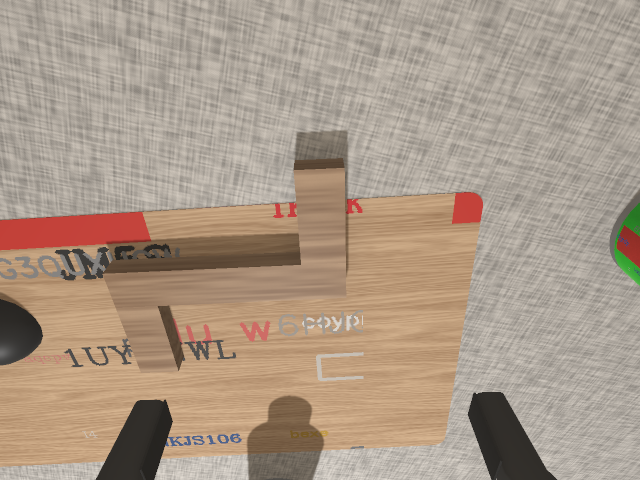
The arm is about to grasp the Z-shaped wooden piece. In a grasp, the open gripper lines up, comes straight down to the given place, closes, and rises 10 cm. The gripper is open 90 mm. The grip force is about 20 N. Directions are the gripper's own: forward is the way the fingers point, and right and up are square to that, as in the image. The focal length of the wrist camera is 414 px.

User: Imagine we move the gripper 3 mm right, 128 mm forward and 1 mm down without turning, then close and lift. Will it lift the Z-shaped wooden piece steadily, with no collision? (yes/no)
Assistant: yes

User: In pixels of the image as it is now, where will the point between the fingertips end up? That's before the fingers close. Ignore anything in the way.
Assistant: (321, 212)
